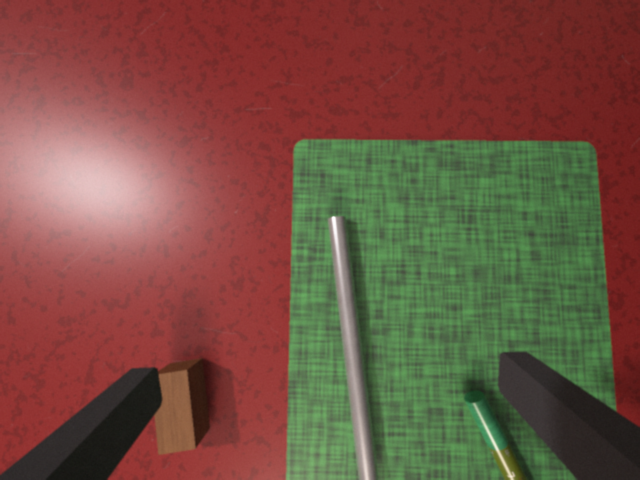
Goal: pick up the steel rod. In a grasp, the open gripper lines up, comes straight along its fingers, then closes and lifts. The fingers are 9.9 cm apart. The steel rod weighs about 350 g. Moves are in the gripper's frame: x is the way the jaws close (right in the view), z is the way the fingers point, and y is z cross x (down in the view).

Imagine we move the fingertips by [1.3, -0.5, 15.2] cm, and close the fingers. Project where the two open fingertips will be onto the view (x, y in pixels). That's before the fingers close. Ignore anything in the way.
[278, 253] and [397, 247]

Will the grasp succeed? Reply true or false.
false
